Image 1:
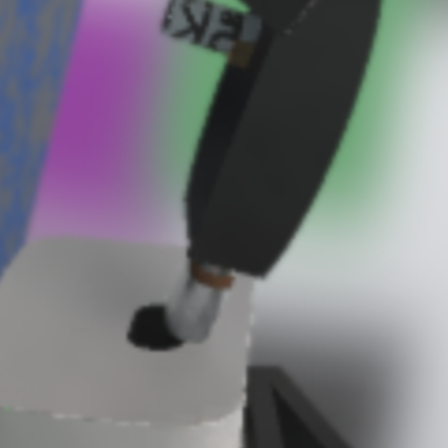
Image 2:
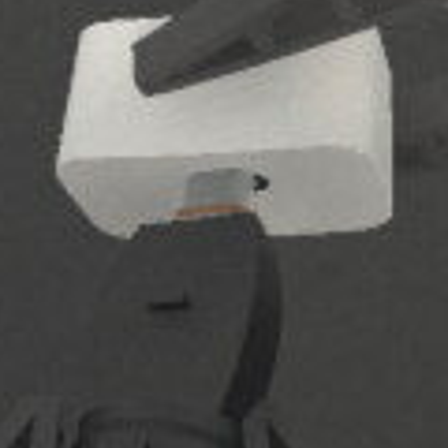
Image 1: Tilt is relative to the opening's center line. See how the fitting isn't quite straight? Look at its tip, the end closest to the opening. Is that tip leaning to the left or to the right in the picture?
Left

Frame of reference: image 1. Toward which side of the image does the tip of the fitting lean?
Left

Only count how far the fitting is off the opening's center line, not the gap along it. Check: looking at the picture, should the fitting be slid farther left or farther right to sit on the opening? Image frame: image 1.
Farther left

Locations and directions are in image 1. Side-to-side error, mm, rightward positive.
3 mm

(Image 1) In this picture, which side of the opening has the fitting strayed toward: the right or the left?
It has strayed toward the right.

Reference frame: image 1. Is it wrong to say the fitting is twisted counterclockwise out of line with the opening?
No

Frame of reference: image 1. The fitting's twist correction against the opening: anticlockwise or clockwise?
The twist correction is clockwise.

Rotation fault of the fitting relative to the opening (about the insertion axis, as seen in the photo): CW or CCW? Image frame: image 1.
CCW
